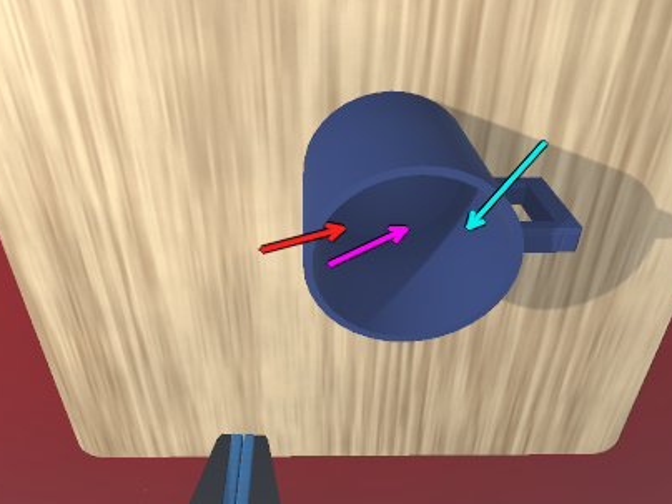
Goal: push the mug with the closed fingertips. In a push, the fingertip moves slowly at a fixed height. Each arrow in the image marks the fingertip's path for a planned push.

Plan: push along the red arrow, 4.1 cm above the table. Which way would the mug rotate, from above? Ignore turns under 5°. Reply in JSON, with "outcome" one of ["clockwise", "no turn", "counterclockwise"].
{"outcome": "no turn"}

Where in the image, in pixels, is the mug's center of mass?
[407, 202]

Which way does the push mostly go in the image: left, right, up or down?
right
